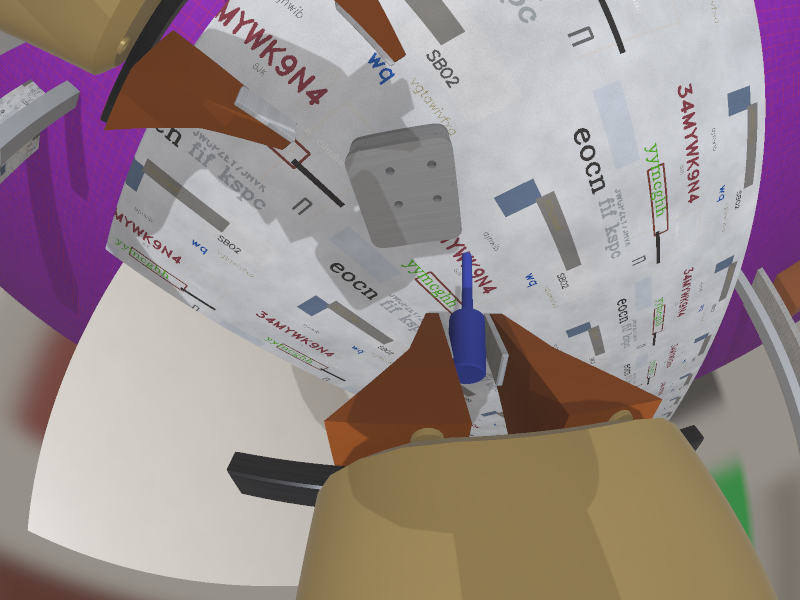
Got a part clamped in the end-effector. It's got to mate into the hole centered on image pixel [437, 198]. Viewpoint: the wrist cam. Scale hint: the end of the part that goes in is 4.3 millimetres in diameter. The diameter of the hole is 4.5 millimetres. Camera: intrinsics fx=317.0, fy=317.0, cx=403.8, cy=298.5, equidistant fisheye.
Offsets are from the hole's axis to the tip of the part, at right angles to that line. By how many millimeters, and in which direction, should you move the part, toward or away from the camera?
6 mm toward the camera
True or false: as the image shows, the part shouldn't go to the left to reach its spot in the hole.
False
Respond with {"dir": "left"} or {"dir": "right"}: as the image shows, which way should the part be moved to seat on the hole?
{"dir": "left"}
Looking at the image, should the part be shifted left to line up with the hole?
Yes
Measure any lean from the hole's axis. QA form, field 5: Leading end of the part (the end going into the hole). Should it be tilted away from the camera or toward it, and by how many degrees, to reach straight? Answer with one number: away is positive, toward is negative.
-6°
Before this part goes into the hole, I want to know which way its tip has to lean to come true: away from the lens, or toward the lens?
Toward the lens
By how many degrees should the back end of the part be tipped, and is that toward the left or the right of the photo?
6°, toward the right.
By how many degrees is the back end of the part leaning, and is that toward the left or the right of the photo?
6°, toward the left.
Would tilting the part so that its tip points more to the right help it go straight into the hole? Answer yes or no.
no
